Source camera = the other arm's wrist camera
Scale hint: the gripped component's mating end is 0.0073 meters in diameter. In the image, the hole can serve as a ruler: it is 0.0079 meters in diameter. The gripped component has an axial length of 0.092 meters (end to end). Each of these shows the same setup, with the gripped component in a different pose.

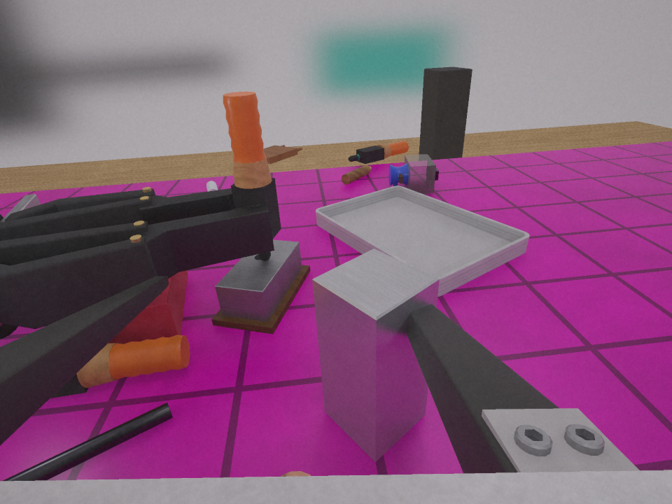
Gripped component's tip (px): (265, 258)
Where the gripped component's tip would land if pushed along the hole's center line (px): (265, 259)
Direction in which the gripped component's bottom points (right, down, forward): [0.04, 0.86, 0.52]

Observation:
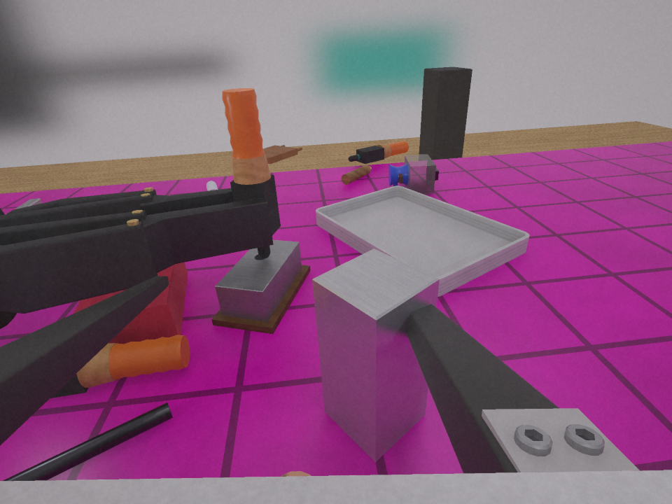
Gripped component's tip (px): (265, 256)
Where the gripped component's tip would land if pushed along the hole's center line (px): (265, 258)
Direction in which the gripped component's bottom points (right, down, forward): [0.04, 0.87, 0.50]

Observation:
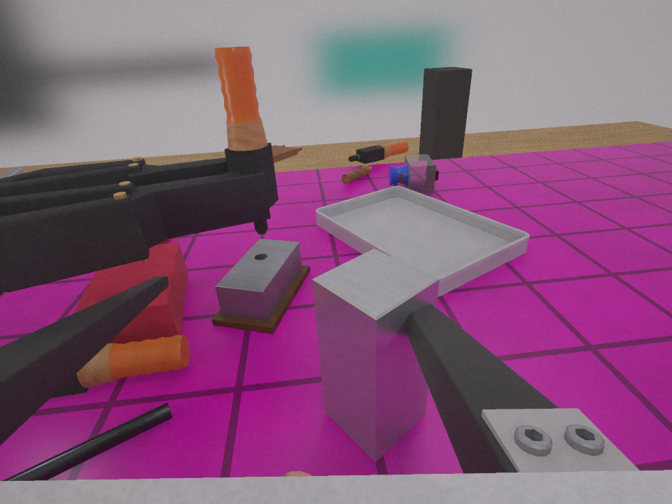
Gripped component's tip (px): (262, 232)
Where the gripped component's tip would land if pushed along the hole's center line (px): (266, 262)
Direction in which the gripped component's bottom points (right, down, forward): [0.05, 0.87, 0.49]

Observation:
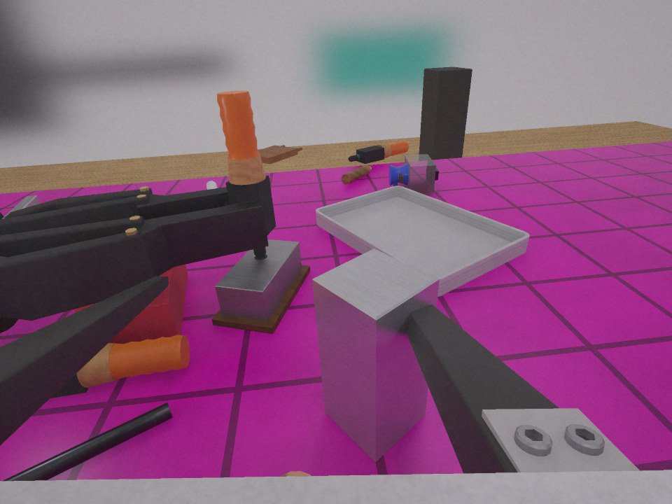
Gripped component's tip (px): (260, 256)
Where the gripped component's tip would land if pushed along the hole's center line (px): (260, 256)
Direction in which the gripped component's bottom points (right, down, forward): [0.05, 0.87, 0.49]

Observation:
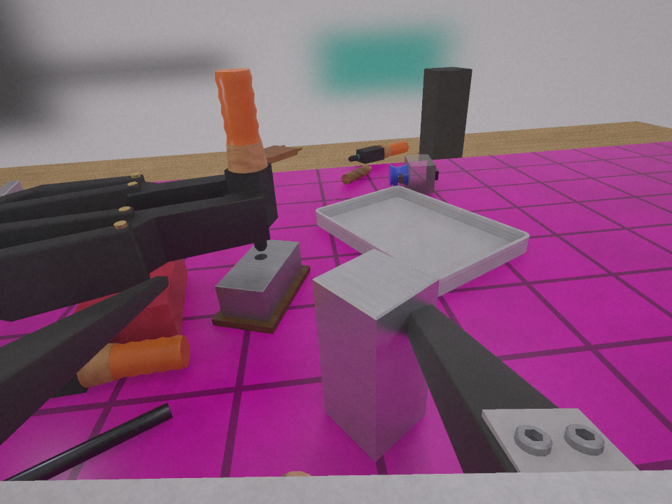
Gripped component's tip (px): (261, 249)
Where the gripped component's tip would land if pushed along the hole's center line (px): (264, 265)
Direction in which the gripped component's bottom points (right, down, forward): [0.03, 0.85, 0.52]

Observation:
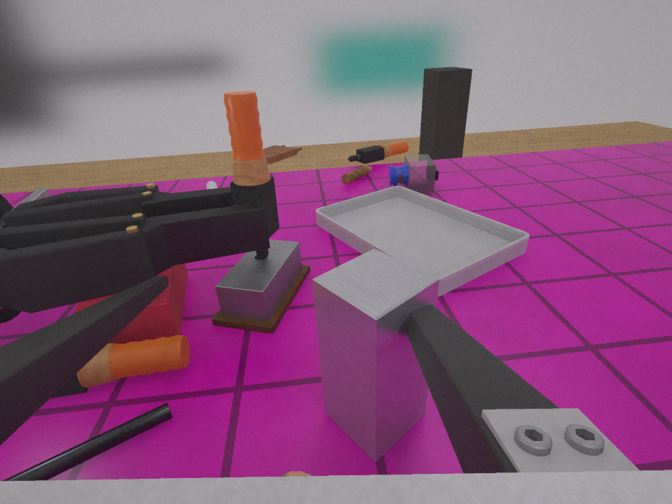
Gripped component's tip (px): (263, 257)
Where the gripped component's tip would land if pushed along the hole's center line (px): (263, 257)
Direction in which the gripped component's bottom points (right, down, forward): [0.03, 0.87, 0.49]
